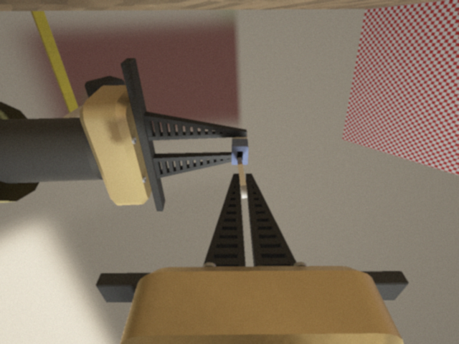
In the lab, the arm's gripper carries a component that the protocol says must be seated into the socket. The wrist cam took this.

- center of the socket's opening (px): (239, 155)
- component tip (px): (239, 161)
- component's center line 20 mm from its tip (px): (242, 178)
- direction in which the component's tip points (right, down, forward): [-0.05, -0.60, 0.80]
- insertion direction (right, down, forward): [0.02, -0.60, 0.80]
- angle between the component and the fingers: 2°
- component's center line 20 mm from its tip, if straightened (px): (240, 178)
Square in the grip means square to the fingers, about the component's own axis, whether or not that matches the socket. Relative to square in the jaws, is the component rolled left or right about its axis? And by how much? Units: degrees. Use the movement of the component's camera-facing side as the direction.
Unclear from this view: somewhere between 29° left and 1° left. I'd look again from closer, or from another side.
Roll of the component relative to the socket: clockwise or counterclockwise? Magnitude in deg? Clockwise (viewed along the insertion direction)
Unclear from this view: probably between 9° clockwise and 20° counterclockwise. I'd look again from closer, or from another side.
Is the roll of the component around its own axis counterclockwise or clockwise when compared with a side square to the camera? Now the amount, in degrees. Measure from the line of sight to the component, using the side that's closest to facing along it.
Can't tell exactly from this view: probably between 20° clockwise and 8° counterclockwise. I'd look again from closer, or from another side.
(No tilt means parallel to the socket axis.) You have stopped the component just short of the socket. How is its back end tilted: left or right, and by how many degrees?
Right, 4°
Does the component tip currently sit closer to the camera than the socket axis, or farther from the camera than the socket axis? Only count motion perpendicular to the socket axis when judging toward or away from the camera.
farther
